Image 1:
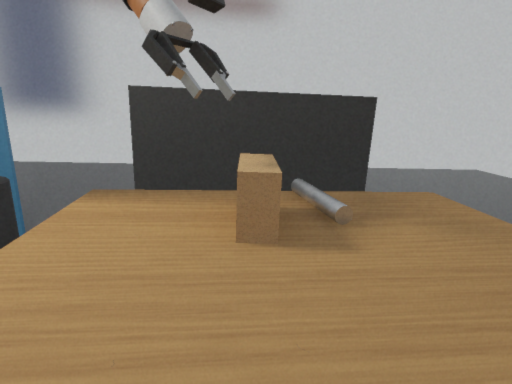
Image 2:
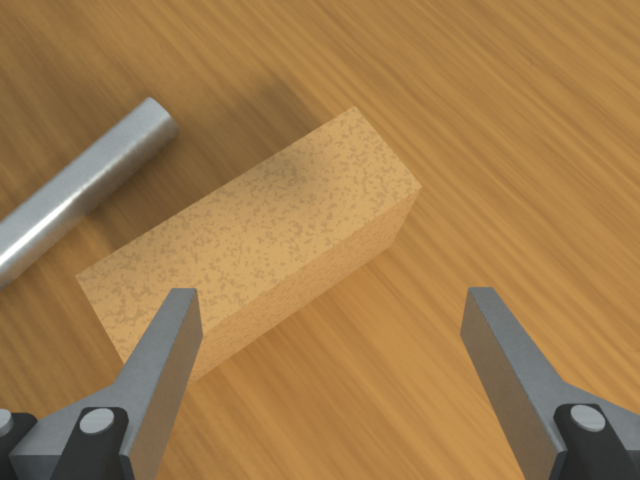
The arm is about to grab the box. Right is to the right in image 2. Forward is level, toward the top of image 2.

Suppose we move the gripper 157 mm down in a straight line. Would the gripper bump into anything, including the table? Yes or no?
No
